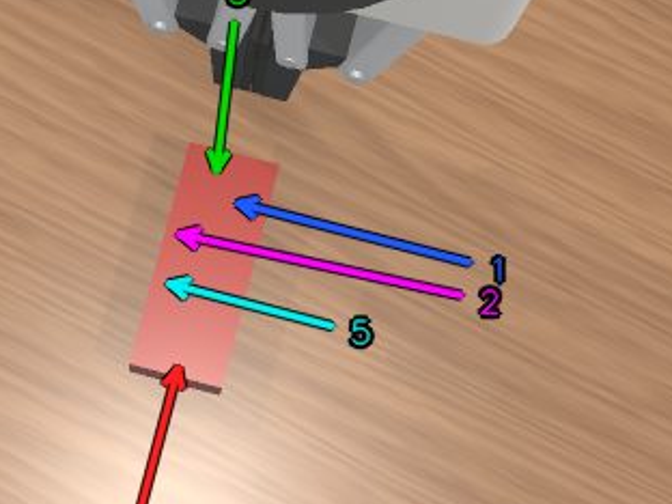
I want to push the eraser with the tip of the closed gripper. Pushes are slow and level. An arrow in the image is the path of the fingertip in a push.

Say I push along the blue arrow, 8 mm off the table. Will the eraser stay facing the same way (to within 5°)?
No
